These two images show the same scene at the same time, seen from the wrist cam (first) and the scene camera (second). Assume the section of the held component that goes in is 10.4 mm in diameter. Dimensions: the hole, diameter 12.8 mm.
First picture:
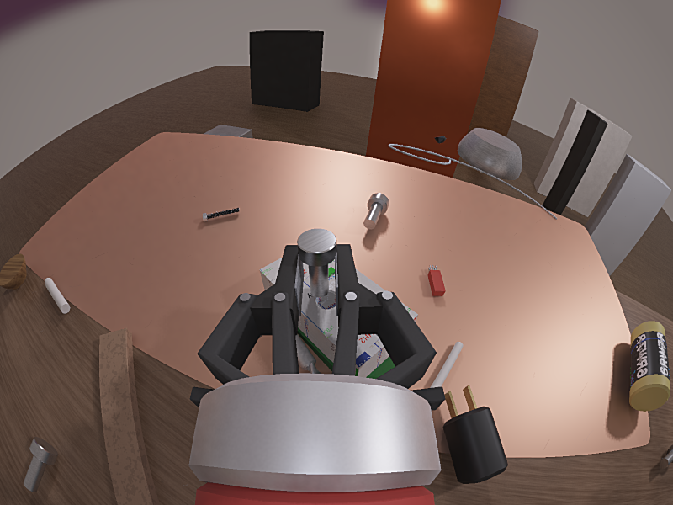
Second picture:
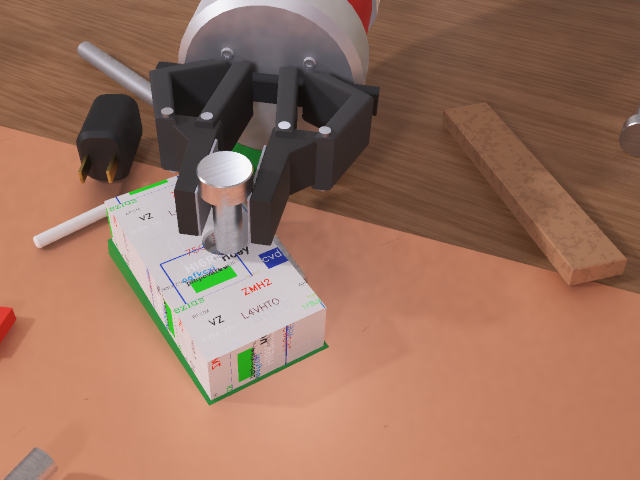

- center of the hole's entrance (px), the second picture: (221, 241)
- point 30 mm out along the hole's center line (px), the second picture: (217, 180)
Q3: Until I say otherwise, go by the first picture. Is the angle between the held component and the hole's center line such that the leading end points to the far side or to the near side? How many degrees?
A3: 0°
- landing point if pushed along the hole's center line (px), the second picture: (229, 250)
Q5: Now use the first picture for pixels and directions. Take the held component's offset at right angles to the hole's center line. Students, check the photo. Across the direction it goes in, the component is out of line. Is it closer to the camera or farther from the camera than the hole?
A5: Farther
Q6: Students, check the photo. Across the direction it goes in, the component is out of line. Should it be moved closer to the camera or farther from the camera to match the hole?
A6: Closer
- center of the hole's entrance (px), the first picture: (327, 299)
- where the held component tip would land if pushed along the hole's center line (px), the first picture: (320, 294)
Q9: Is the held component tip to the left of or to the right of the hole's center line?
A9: left
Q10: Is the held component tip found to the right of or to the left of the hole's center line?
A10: left
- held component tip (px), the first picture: (319, 290)
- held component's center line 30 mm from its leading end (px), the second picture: (225, 182)
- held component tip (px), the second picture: (229, 244)
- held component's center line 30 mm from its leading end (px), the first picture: (317, 249)
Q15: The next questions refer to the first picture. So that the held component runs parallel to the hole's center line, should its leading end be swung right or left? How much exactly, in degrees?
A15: 0°
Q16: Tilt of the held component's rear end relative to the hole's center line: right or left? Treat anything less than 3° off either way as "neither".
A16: neither
